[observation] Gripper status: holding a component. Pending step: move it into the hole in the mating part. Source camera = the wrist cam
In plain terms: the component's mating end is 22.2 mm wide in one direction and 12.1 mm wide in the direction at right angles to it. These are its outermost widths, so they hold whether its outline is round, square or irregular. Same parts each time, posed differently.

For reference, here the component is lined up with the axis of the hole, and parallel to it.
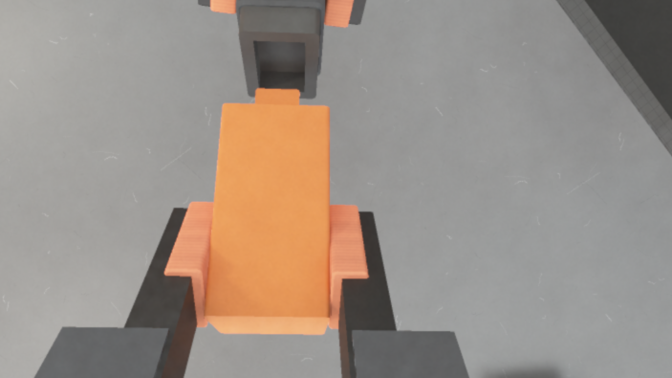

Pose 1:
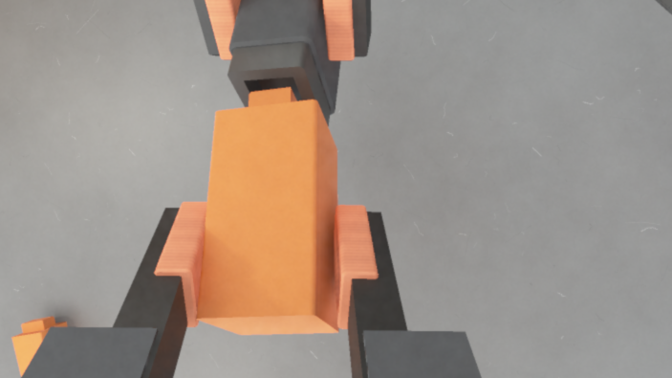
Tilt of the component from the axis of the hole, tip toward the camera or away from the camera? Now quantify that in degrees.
Toward, 5 deg
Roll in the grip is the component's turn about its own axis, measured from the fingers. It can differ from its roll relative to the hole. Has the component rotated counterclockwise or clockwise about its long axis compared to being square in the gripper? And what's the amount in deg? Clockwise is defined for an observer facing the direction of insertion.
Counterclockwise, 15 deg
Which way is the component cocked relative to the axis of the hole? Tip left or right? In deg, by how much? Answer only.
Left, 7 deg
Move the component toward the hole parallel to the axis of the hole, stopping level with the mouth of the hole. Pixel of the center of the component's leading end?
[282, 102]

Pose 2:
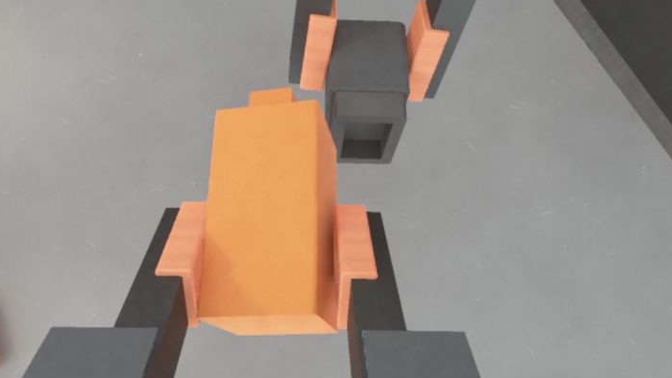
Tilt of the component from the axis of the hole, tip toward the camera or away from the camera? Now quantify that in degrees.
0 deg
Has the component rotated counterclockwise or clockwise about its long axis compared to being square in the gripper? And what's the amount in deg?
Counterclockwise, 14 deg
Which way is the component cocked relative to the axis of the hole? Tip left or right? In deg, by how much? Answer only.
0 deg
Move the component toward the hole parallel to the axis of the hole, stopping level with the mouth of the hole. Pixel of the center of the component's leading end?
[281, 105]

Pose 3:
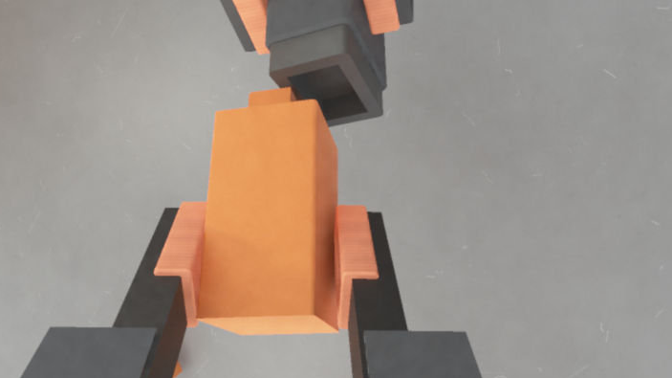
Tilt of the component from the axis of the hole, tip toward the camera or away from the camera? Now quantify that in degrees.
0 deg
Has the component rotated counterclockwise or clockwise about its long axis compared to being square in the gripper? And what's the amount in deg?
Counterclockwise, 15 deg
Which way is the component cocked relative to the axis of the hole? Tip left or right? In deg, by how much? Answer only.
0 deg
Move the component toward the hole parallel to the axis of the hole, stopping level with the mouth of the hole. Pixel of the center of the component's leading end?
[281, 109]
